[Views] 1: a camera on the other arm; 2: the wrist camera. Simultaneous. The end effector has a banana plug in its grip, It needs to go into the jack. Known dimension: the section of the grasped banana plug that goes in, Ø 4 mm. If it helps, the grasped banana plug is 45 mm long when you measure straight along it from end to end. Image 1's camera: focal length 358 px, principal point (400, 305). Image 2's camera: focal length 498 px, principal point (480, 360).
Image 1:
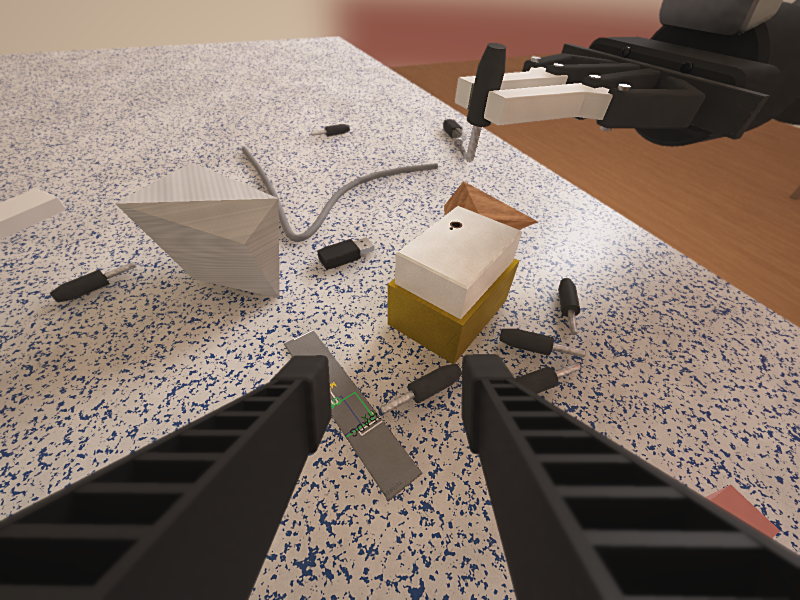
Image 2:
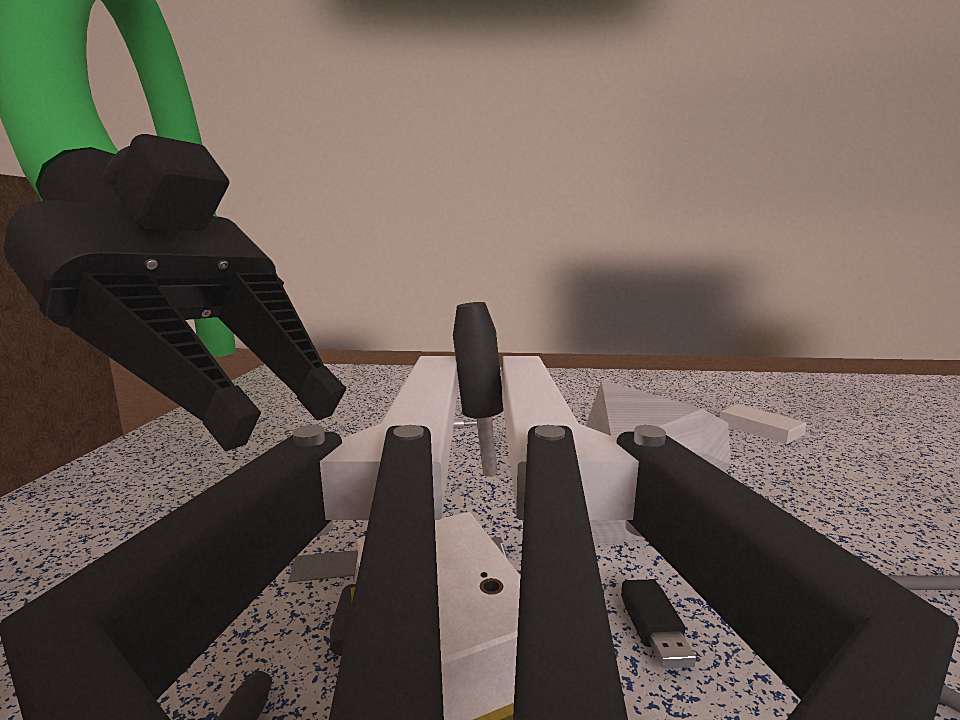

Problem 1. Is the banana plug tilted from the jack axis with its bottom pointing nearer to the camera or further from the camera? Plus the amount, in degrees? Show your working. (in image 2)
If it were straight, the banana plug would be seen about 63° from end-on
It's seen about 63° from end-on
Its rear end leans 63 - 63 = 0°
Answer: 0°
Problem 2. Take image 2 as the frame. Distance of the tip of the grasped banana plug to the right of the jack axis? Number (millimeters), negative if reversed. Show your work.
Bottom at (490, 474), jack at (491, 586)
Gap along the axis ≈ 35.2 mm
Pushed straight in, it lands at (489, 589)
Its miss has a component of 1.7 px to the left
Scale that way ≈ 3.55 px/mm
Offset = 1.7 / 3.55 = 0.5 mm
Answer: -0.5
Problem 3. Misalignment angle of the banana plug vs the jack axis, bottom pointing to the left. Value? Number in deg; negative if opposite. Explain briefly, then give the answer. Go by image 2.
Bottom at (490, 474)
30 mm back along its center line: (478, 365)
If it were straight, that would be at (491, 364)
The difference has a component of 13.0 px to the left
At about 4.01 px/mm, that's 13.0 / 4.01 = 3.2 mm
Its rear end leans asin(3.2 / 30) = 6° that way, so its bottom points to the right
Answer: -6
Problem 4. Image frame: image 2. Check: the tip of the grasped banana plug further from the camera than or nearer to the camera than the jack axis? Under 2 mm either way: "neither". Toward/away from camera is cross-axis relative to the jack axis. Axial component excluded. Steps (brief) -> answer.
Image 2: bottom at (490, 474), jack at (491, 586)
Image 1: bottom at (469, 160), jack at (456, 224)
Let g be the gap along the axis, d the offset away from image 2's camera, and s the offset to the right in image 2
s ≈ -0.5 mm
In image 2 it looks 26.8 mm out along the axis: 0.78 g + 0.62 d = 26.8
In image 1 it looks 30.0 mm out along the axis: 0.84 g - 0.33 d + 0.42 s = 30.0
Solving: g = 35.4 mm, d = -1.4 mm
Answer: neither
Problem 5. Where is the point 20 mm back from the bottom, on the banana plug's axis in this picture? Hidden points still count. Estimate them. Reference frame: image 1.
(479, 116)
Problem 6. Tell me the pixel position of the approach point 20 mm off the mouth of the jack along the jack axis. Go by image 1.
(461, 190)
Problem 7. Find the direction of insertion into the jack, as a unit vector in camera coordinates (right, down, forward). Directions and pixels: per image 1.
[-0.02, 0.70, 0.72]
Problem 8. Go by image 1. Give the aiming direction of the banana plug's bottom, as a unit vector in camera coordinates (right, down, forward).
[-0.08, 0.62, 0.78]
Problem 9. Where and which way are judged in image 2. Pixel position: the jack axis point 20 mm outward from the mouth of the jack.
(491, 523)
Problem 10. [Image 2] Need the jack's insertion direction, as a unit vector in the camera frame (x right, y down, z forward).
[0.00, 0.97, 0.24]
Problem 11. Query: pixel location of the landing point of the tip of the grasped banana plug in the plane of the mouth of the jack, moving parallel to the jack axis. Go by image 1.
(458, 224)
